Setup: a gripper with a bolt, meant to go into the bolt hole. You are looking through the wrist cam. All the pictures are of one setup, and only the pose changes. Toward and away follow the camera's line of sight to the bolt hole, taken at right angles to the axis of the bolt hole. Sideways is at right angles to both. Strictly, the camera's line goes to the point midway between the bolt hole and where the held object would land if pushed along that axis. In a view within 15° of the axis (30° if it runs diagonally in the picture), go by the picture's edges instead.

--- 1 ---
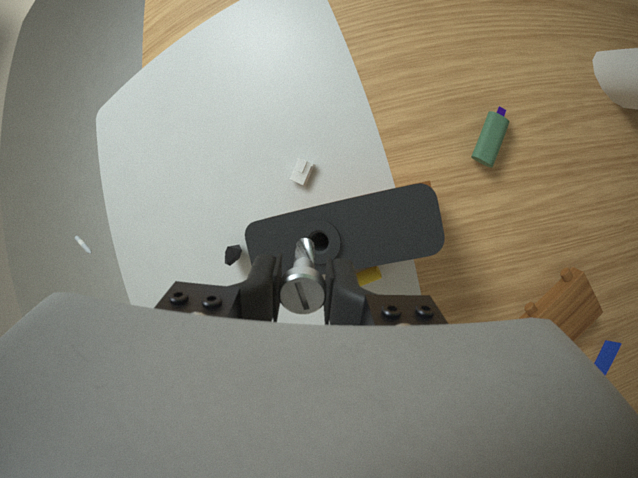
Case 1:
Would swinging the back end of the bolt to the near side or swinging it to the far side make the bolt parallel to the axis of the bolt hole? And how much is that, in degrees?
11 deg to the far side

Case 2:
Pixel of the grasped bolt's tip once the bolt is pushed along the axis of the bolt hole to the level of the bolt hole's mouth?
(314, 241)

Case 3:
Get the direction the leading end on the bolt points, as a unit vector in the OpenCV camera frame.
[-0.02, -0.35, 0.94]

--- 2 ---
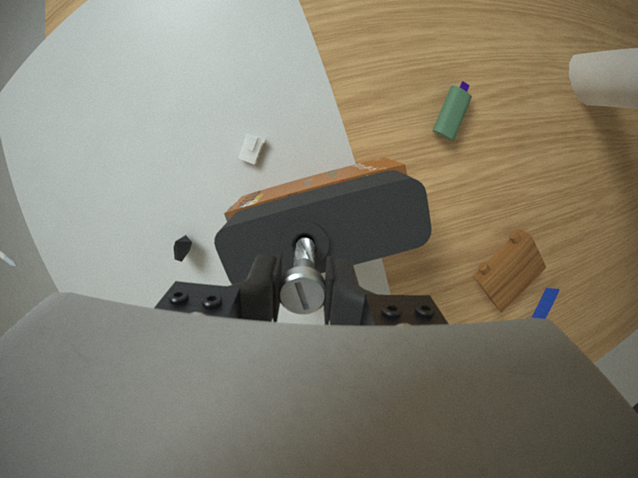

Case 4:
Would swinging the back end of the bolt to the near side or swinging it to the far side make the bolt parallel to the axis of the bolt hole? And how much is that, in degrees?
0 deg

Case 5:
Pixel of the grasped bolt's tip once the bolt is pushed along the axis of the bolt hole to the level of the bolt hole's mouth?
(305, 245)

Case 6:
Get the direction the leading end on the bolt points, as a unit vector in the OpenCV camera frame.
[-0.02, -0.35, 0.94]

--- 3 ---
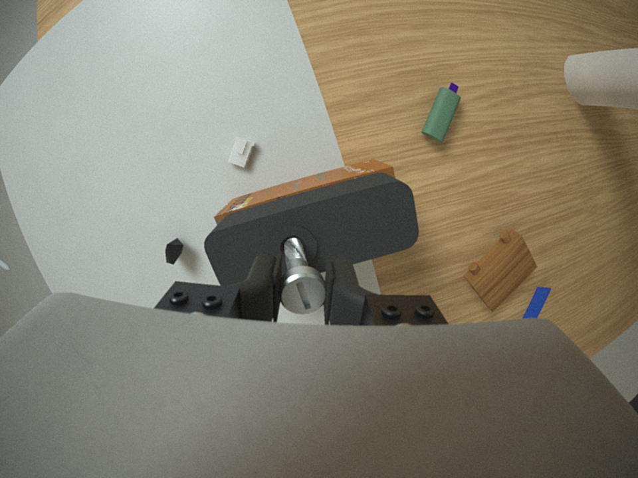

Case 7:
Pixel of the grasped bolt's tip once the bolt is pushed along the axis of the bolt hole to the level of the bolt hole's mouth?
(293, 244)

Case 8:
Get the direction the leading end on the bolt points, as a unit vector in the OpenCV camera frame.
[-0.16, -0.35, 0.92]

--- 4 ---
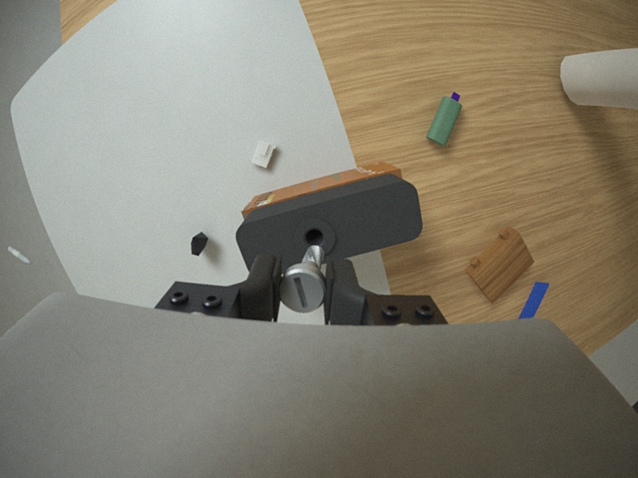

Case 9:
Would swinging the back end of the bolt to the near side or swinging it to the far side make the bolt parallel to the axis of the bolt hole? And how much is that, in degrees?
7 deg to the far side

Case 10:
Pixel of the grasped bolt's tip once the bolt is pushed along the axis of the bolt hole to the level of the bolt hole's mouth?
(314, 235)

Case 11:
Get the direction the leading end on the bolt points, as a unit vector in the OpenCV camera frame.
[0.09, -0.24, 0.97]

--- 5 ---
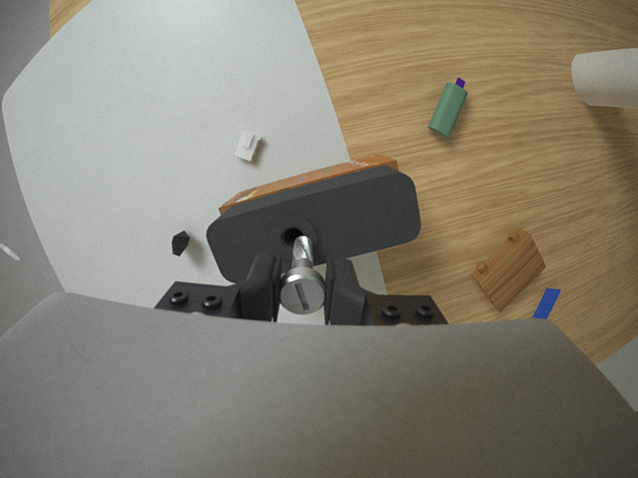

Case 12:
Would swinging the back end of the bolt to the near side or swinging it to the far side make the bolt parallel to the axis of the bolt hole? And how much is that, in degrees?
1 deg to the near side

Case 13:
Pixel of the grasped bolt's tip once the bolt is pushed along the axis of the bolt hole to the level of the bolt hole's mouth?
(303, 241)

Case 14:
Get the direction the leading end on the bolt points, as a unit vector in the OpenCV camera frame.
[-0.05, -0.38, 0.92]

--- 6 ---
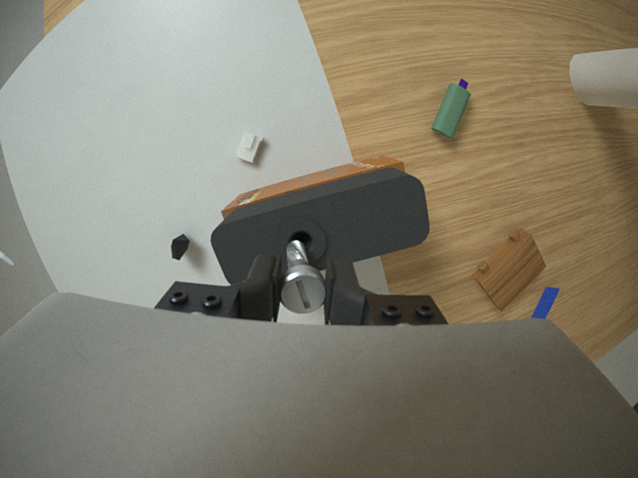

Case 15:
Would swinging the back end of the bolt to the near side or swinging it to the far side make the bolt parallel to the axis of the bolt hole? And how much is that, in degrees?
3 deg to the far side

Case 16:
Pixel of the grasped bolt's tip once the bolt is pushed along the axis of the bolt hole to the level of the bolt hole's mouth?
(295, 248)

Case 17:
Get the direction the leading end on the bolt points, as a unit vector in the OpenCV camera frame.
[-0.14, -0.31, 0.94]

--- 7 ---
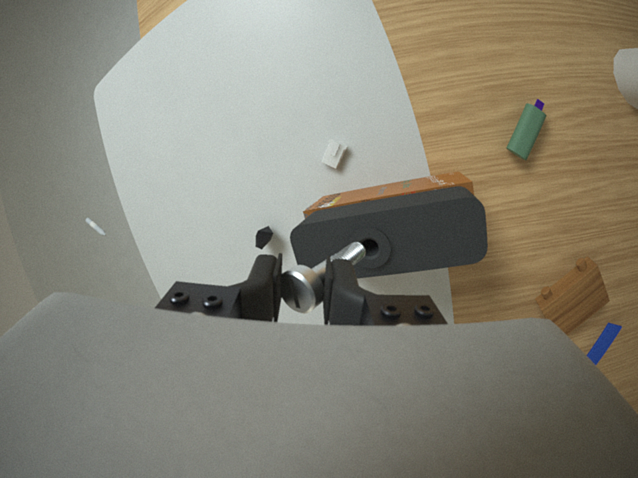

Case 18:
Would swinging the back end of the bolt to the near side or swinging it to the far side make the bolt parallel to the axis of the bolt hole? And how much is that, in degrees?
6 deg to the near side

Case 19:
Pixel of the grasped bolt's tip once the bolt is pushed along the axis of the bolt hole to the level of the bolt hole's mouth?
(364, 235)

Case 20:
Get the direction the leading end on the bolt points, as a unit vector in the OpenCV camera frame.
[0.58, -0.30, 0.75]

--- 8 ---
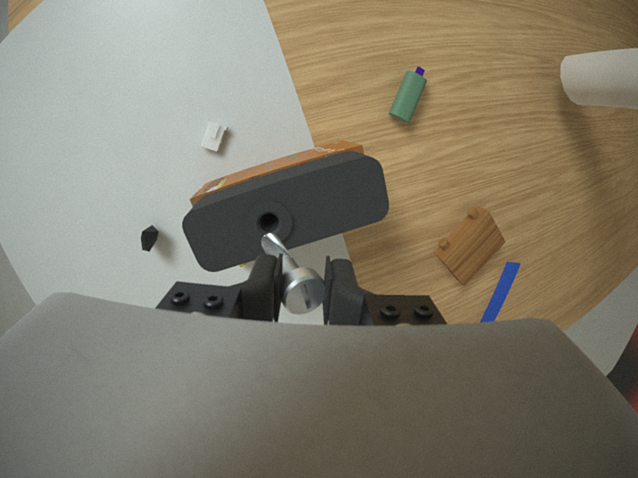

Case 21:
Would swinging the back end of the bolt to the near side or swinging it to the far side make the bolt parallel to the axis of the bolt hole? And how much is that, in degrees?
3 deg to the near side

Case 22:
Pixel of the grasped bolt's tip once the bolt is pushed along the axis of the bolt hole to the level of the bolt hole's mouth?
(269, 231)

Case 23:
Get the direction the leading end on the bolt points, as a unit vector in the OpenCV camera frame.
[-0.42, -0.42, 0.81]
